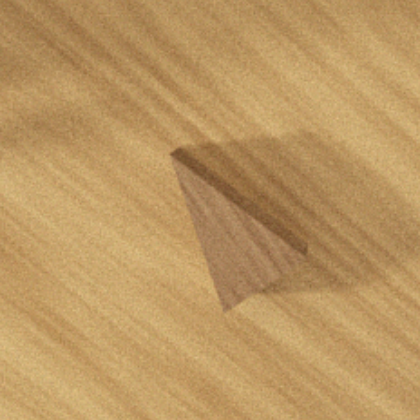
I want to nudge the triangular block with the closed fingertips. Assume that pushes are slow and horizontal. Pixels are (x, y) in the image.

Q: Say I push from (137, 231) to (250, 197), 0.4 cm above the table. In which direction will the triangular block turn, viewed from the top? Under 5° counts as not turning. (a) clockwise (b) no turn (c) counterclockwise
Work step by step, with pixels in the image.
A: In the image, it goes mostly right.
The center of mass is at (237, 236). Projected to the push's height, it's at (238, 232).
The push's line passes above the center of mass.
Pushing right, above the center of mass, turns it clockwise.
Answer: a
